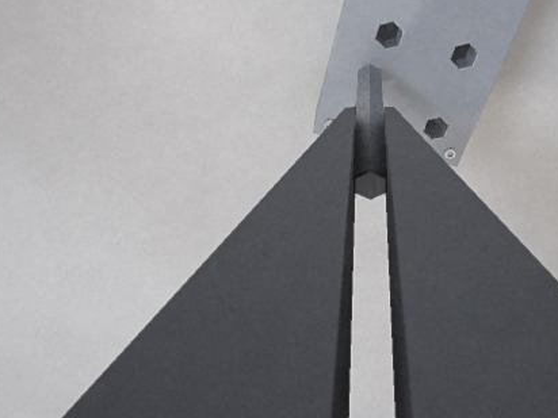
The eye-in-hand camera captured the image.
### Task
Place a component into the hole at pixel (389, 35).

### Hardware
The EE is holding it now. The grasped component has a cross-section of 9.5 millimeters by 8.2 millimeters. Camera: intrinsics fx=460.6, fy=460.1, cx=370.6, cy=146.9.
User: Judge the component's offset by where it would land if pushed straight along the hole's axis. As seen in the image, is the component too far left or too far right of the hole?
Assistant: Too far left

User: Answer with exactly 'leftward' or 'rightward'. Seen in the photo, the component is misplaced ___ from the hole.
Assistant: leftward

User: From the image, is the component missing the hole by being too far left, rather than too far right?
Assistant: Yes

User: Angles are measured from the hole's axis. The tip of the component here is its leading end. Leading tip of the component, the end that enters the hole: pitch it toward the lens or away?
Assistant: Away

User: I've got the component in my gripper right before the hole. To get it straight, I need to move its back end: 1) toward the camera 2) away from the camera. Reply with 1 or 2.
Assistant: 1

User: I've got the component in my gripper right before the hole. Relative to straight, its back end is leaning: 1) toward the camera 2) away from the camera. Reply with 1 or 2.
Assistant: 2

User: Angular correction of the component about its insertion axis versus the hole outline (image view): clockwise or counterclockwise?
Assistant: clockwise

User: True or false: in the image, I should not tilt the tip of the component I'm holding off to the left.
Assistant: False

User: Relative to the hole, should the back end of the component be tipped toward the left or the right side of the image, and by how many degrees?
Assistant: Toward the right side, 4 degrees

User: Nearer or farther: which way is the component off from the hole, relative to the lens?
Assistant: Farther
